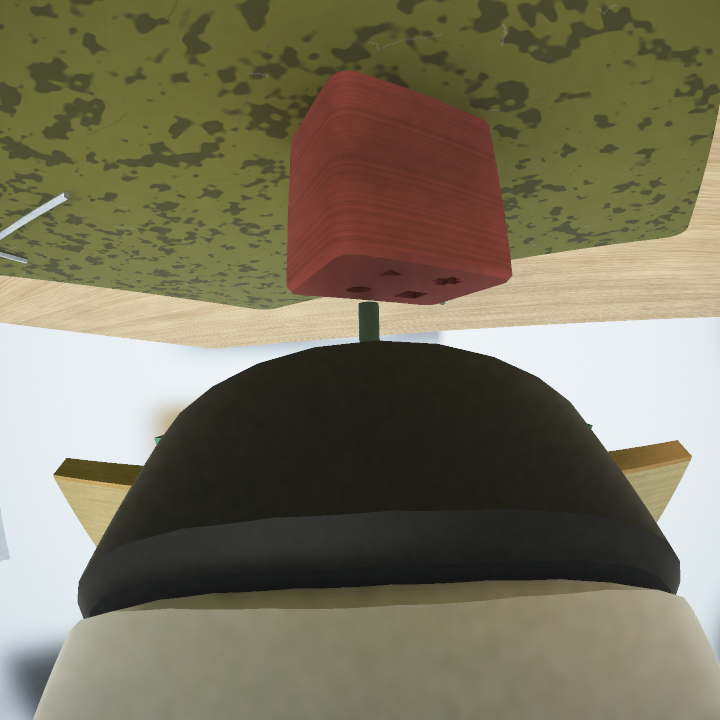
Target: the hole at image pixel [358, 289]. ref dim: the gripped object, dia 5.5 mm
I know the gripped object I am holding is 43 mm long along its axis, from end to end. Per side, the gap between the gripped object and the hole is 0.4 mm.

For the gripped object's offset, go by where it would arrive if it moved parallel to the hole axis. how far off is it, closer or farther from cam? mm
farther, 8 mm
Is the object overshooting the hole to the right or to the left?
right
